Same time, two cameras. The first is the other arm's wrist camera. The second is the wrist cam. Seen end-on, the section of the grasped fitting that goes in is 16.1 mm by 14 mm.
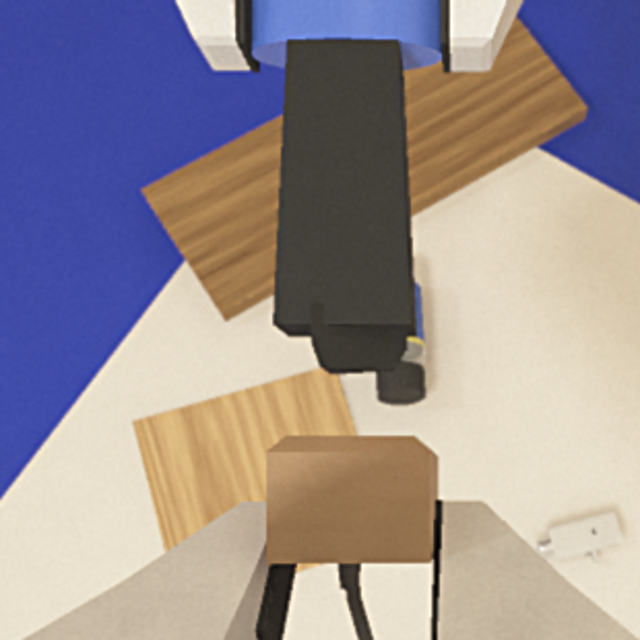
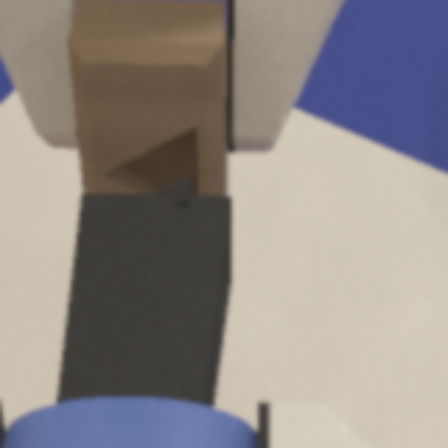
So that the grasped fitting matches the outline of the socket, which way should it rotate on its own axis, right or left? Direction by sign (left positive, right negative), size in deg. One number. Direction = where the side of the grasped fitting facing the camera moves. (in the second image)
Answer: 0.0

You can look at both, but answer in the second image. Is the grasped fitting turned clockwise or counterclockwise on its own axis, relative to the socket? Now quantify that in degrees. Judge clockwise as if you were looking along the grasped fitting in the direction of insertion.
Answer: 0.0°
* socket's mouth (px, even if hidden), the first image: (348,440)
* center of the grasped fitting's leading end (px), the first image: (348,371)
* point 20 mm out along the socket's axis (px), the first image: (348,313)
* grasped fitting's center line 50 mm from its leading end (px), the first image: (347,50)
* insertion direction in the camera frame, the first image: [0.00, 1.00, 0.02]
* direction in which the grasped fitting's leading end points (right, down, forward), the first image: [0.00, 1.00, 0.02]
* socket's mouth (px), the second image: (166,175)
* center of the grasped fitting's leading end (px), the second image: (161,213)
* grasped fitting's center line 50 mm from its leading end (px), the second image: (132,441)
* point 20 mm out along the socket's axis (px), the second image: (157,247)
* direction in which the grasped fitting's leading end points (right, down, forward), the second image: [-0.02, -0.66, 0.75]
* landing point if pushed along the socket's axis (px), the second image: (166,175)
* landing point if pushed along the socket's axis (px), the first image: (348,440)
